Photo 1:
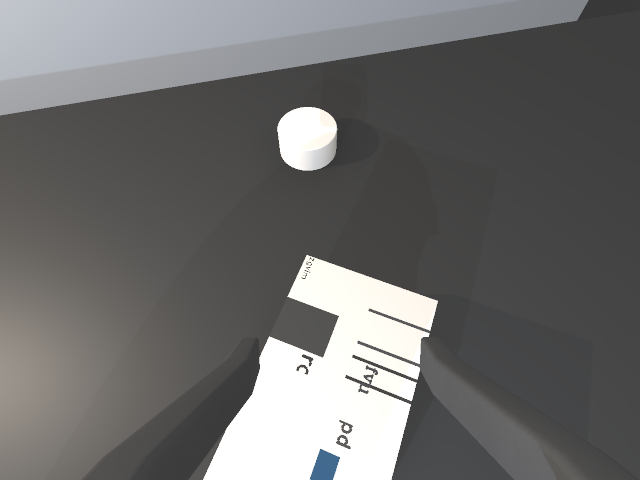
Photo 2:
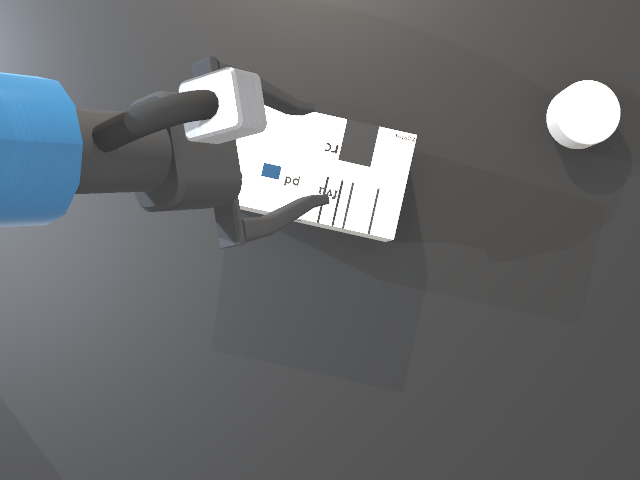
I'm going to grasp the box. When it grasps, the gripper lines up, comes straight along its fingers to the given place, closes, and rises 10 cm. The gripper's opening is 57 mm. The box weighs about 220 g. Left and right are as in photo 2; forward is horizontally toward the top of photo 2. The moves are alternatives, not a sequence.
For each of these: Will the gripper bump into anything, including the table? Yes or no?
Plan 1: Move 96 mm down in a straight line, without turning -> Yes
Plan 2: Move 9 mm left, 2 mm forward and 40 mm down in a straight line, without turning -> No
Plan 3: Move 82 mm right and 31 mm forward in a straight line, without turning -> No
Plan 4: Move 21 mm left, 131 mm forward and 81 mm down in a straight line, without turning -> No
